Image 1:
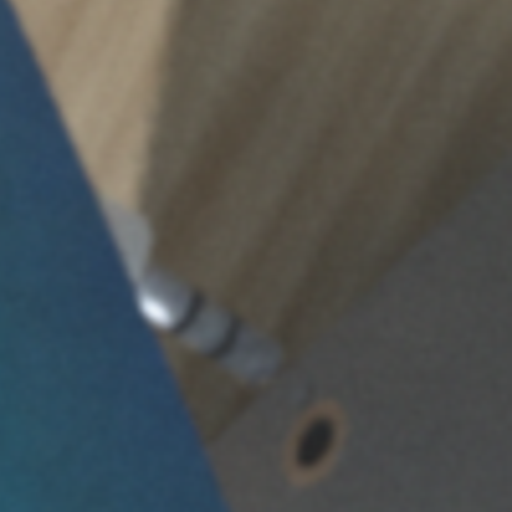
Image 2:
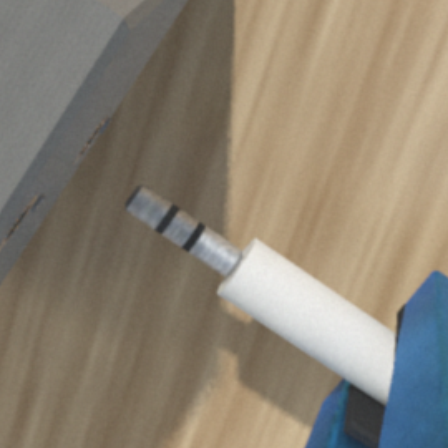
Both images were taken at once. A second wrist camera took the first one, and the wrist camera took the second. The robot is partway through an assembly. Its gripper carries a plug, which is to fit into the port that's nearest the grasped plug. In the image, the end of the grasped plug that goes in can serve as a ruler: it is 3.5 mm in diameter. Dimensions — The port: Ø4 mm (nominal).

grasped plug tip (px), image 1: (270, 366)
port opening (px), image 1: (315, 443)
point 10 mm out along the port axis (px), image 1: (205, 375)
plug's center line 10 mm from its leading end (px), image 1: (159, 294)
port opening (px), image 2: (90, 139)
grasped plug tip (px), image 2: (130, 194)
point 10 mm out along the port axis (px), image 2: (169, 191)
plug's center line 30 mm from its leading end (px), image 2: (351, 343)
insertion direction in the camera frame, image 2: [-0.81, -0.55, -0.20]
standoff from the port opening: 7 mm
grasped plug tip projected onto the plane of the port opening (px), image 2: (77, 160)
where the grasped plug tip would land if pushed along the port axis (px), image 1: (343, 412)

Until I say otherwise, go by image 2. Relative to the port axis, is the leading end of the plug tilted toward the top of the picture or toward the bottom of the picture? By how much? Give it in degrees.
up, 1°

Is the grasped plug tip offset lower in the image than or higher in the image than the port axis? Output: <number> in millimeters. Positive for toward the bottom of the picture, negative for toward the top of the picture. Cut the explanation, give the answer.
+3
